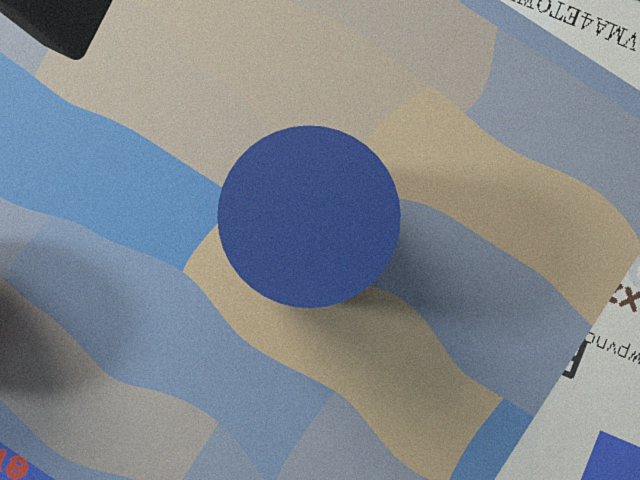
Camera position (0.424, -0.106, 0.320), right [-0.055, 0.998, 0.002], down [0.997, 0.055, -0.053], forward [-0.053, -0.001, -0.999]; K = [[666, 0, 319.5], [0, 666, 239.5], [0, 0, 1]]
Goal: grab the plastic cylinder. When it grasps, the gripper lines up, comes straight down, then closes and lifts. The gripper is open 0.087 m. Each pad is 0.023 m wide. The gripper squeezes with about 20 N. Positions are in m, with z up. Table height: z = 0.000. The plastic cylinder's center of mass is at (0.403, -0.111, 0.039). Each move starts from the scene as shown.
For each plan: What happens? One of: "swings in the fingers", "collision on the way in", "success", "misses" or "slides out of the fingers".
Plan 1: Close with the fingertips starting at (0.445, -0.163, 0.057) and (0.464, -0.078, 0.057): misses
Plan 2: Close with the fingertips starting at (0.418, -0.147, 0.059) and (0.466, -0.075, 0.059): collision on the way in
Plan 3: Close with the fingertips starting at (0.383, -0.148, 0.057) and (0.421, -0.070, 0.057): success
